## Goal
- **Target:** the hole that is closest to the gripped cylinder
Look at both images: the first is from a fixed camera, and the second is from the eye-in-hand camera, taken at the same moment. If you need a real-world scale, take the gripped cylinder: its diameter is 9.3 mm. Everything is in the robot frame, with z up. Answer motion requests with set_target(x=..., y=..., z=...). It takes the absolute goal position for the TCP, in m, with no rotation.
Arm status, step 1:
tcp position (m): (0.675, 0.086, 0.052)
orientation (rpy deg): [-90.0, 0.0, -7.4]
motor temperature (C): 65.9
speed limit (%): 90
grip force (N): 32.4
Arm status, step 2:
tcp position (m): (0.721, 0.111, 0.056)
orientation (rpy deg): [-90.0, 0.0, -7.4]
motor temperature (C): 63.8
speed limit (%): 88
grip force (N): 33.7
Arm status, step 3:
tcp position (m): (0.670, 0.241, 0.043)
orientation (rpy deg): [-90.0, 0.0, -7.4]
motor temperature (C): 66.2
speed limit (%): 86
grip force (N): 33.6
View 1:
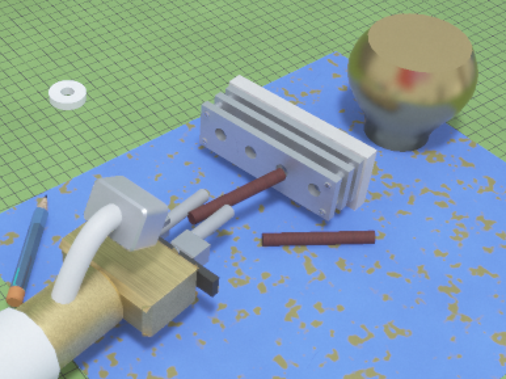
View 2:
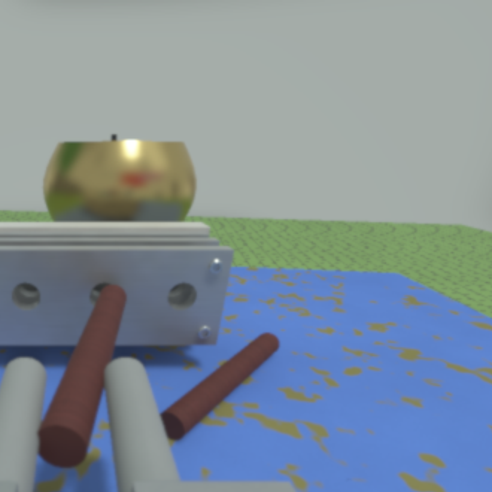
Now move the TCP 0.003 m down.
set_target(x=0.670, y=0.241, z=0.040)
